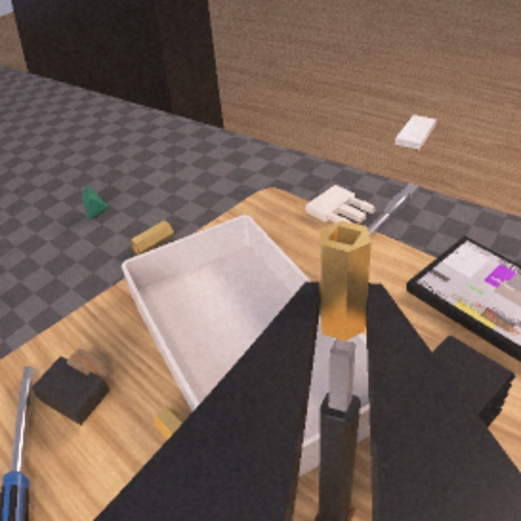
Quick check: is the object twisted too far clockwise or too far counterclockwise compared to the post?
clockwise

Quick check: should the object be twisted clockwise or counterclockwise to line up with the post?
counterclockwise

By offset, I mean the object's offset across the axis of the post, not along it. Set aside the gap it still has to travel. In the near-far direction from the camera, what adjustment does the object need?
Move it farther from the camera.
